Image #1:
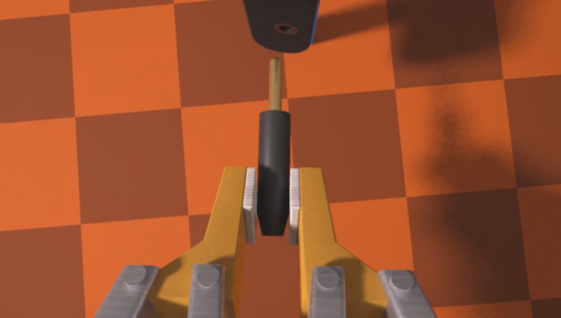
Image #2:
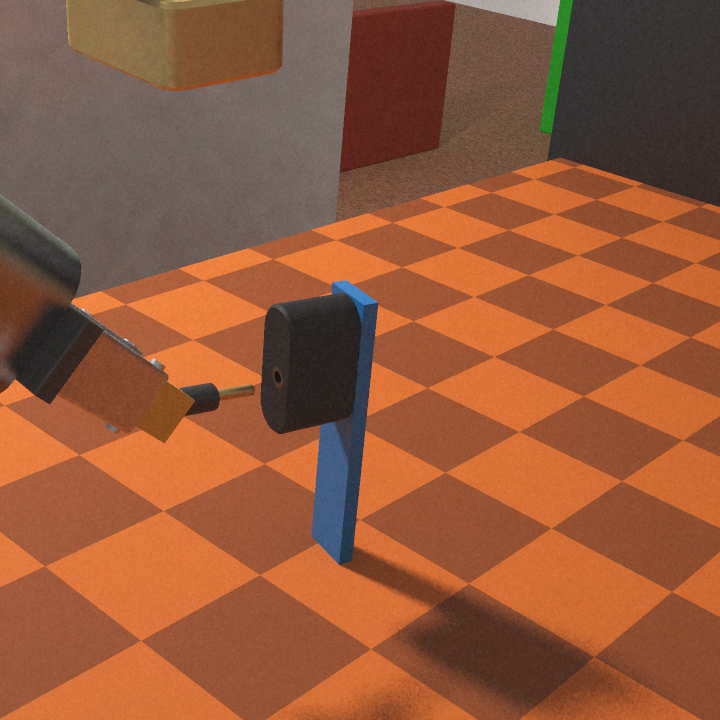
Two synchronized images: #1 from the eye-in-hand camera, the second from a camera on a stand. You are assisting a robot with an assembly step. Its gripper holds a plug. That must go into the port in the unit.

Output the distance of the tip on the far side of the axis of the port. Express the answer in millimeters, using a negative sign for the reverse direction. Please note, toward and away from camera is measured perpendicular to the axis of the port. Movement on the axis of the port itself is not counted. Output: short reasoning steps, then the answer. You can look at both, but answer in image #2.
Image #2: tip at (252, 389), port at (277, 377)
Image #1: tip at (276, 59), port at (286, 29)
Let g be the gap along the axis, d the offset away from image #2's camera, and s the offset downward in image #2
s ≈ 2.3 mm
In image #2 it looks 9.3 mm out along the axis: 0.89 g + 0.45 d = 9.3
In image #1 it looks -1.3 mm across the axis (right is positive): -0.81 d + 0.58 s = -1.3
Solving: g = 8.8 mm, d = 3.3 mm
=> +3.3
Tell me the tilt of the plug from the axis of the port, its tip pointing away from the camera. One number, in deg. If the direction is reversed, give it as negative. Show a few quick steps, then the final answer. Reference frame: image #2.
If it were straight, the plug would be seen about 65° from end-on
It's seen about 52° from end-on
Its back end leans 65 - 52 = 13° closer to the camera, so its tip points farther from the camera
=> +13
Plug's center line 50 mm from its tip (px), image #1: (272, 221)
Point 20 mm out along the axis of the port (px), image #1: (274, 92)
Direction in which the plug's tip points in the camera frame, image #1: [0.02, -0.98, 0.19]
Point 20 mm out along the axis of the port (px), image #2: (226, 388)
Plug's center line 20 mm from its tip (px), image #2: (206, 397)
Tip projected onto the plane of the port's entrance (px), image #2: (274, 384)
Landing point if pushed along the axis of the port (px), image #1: (281, 32)
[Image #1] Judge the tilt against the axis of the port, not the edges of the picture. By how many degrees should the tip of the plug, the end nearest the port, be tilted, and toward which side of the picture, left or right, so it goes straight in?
9° to the right
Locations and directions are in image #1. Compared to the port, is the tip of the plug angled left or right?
Left.
